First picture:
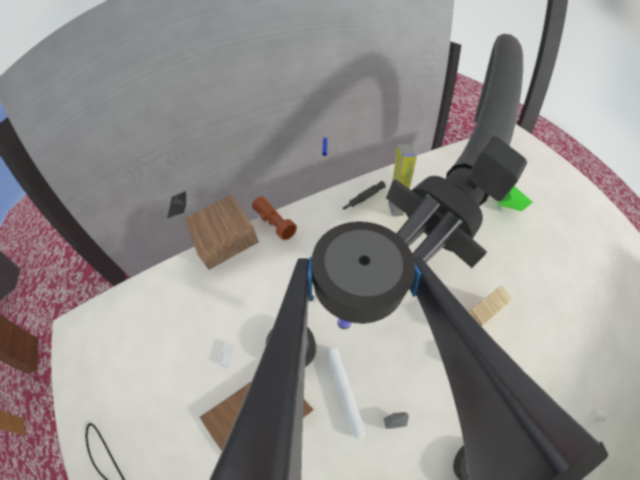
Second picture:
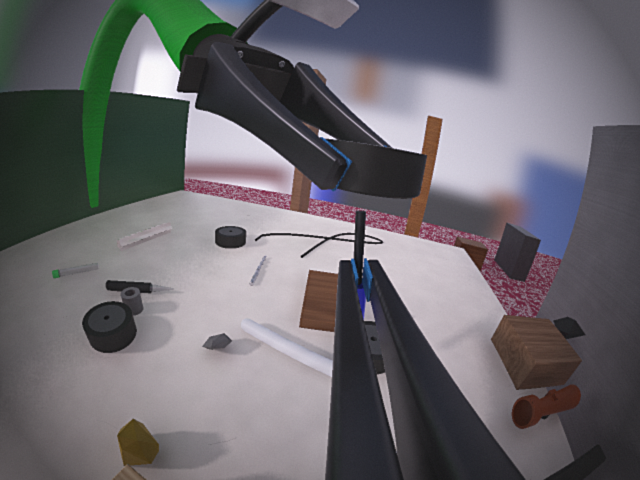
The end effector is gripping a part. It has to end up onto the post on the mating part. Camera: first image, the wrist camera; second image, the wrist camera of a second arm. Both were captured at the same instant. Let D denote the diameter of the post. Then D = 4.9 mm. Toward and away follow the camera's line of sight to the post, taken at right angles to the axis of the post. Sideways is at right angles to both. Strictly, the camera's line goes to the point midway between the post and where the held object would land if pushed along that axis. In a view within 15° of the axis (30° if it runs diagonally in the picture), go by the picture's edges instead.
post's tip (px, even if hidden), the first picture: (356, 294)
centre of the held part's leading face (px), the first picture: (359, 280)
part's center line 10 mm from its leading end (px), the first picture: (362, 269)
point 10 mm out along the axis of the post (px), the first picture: (359, 287)
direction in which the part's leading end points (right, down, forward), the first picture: [0.01, 0.62, 0.78]
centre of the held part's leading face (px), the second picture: (367, 184)
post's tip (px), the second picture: (360, 211)
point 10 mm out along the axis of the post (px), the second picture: (361, 189)
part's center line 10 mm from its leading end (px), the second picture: (370, 162)
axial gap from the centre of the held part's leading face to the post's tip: 12.6 mm
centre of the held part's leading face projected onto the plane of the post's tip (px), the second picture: (366, 212)
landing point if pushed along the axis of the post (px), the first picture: (356, 289)
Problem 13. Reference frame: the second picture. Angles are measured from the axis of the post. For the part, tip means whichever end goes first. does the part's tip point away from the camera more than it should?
yes
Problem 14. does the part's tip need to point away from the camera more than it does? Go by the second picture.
no
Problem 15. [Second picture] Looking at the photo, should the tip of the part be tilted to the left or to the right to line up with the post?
To the right.
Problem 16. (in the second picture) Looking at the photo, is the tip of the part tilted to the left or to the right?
To the left.
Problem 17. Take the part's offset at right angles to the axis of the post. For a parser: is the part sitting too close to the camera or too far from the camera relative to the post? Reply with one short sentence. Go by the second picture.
It is too close to the camera.
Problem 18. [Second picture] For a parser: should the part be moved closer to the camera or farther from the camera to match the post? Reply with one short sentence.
It should be moved farther from the camera.
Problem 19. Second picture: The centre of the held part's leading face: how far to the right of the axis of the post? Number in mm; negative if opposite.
2.4
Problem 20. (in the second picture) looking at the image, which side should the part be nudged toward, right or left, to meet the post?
left
